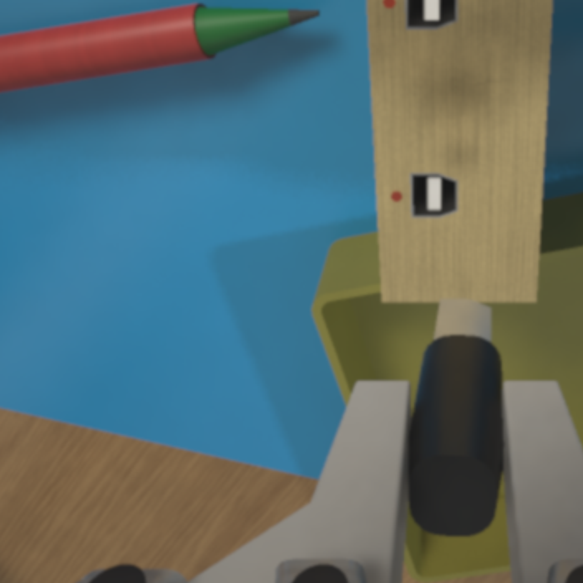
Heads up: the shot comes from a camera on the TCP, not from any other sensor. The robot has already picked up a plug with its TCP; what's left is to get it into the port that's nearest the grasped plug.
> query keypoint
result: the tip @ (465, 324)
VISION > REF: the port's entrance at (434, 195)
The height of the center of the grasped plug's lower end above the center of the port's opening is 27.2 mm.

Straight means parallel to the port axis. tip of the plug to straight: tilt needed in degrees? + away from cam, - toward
-11°
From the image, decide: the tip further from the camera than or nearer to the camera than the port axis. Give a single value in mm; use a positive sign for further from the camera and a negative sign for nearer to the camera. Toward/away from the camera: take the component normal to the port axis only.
6
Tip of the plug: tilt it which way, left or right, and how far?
3° to the left
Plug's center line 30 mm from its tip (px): (454, 469)
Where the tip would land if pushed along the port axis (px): (463, 223)
